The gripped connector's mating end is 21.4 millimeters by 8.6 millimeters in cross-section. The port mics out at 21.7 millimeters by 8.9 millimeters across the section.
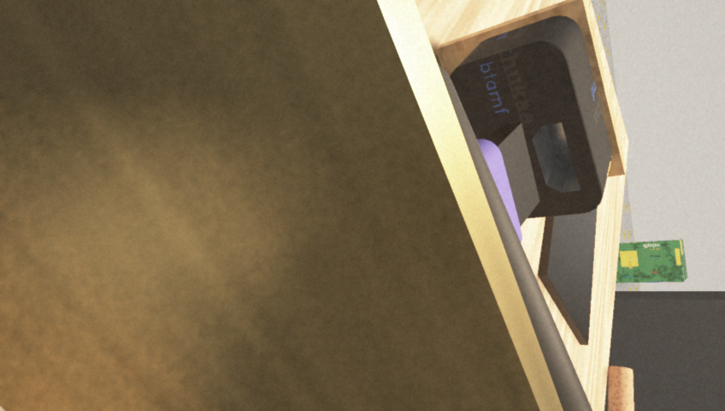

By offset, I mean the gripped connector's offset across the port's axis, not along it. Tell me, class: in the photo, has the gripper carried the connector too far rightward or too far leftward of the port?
It has carried it too far leftward.
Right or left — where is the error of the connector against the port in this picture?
Left
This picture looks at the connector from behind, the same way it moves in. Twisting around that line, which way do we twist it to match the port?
Counterclockwise.
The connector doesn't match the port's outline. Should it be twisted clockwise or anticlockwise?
anticlockwise
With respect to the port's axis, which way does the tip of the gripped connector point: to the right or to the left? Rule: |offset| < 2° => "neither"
Right
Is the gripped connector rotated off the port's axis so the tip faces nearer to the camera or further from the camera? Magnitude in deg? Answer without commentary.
2° nearer
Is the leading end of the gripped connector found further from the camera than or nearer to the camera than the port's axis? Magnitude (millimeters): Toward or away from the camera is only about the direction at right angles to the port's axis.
6.4 mm nearer
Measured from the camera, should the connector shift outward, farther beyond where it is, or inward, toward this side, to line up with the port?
Outward
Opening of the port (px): [555, 159]
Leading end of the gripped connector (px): [514, 163]
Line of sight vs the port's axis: 30°
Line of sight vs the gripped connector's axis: 35°
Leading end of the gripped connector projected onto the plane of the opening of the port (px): [532, 129]
